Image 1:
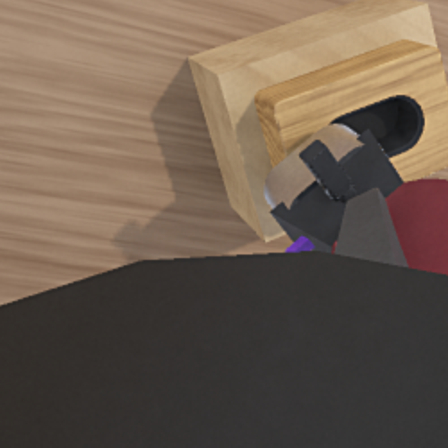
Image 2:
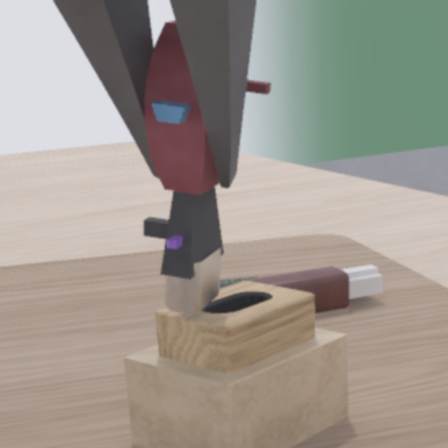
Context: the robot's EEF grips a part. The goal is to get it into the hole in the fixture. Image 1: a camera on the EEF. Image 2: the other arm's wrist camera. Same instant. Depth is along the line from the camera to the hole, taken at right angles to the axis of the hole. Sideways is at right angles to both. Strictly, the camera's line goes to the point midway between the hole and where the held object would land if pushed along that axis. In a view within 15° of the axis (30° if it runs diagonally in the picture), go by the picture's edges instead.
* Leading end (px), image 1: [308, 165]
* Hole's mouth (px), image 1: [373, 134]
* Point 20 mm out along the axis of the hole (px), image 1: [426, 161]
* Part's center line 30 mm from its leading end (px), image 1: [389, 237]
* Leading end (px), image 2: [192, 300]
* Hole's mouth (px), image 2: [236, 302]
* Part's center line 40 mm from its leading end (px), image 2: [194, 133]
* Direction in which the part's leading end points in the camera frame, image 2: [-0.09, 0.90, 0.42]
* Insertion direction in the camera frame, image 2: [0.00, 0.93, 0.37]
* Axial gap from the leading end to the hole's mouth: 4.1 mm
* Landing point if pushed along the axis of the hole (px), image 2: [193, 316]
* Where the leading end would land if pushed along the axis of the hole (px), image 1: [300, 159]
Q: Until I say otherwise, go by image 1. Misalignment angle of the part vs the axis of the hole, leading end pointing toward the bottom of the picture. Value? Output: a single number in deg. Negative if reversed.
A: -4.0
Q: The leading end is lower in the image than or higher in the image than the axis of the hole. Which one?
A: Lower
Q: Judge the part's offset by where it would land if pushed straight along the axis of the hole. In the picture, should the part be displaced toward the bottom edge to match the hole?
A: No
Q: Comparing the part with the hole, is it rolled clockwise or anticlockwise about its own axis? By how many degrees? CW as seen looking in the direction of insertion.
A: Anticlockwise, 21.1 degrees
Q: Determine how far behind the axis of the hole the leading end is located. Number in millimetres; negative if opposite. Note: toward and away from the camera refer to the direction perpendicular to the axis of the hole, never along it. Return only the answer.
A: -10.3
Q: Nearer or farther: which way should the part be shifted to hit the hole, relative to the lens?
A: Farther
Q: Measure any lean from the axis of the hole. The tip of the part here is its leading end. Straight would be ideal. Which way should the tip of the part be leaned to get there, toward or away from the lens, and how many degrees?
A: Away from the lens, 4.6°
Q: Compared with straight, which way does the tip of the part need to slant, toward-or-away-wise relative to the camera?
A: Away from the camera
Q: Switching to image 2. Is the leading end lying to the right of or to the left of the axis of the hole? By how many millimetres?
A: Left, 10.7 mm
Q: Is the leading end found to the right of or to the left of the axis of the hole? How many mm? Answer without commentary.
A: Left, 10.7 mm
